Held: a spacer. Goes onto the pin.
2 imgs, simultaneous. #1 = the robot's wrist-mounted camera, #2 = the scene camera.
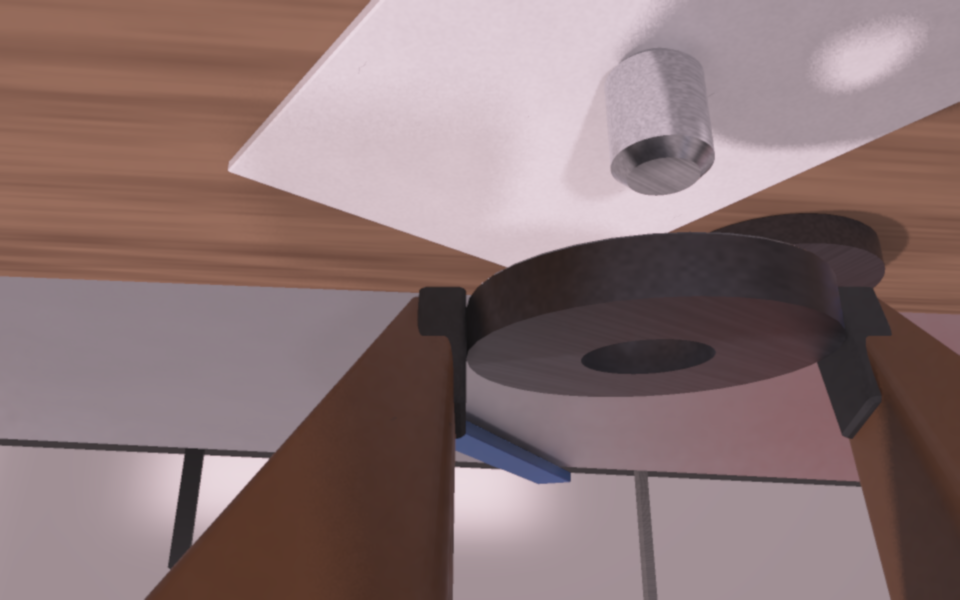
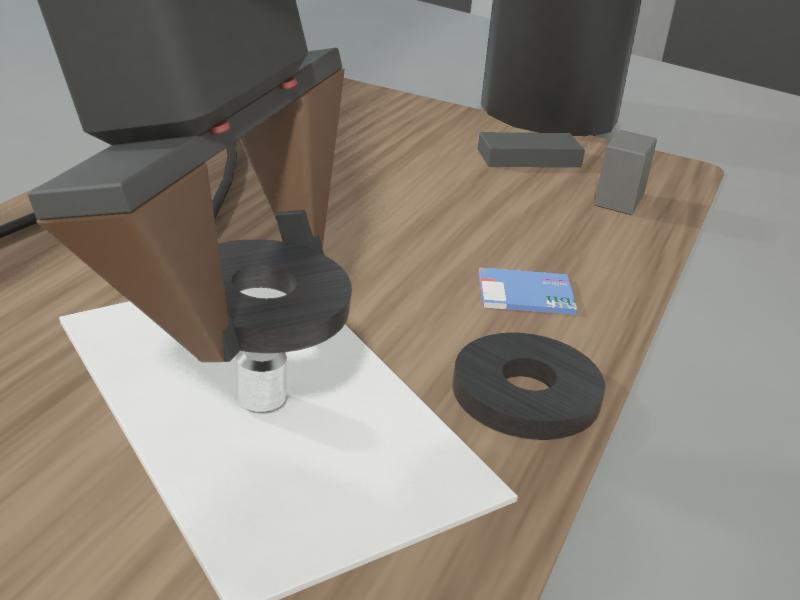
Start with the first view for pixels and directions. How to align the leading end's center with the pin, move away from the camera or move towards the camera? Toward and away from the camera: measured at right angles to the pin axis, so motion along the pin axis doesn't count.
Towards
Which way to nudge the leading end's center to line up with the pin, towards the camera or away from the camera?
Towards
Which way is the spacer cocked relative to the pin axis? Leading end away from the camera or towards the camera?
Towards
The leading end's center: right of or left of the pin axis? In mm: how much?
Left, 4 mm
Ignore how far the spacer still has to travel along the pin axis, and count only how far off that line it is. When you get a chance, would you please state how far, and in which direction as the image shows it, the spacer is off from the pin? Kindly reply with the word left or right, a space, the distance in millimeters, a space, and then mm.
left 4 mm
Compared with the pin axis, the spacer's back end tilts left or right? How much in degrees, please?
0°
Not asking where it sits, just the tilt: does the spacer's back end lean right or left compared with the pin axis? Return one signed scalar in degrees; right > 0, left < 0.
0
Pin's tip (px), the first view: (663, 177)
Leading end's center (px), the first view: (642, 305)
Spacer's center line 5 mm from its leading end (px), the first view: (646, 344)
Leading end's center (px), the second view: (262, 304)
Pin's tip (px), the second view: (261, 351)
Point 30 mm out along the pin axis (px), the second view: (262, 252)
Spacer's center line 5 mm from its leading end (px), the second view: (263, 287)
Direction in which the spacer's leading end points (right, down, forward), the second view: [-0.13, 0.85, 0.52]
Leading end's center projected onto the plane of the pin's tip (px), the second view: (262, 360)
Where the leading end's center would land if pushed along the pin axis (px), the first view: (632, 185)
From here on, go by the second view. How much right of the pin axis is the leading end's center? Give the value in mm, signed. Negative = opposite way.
0
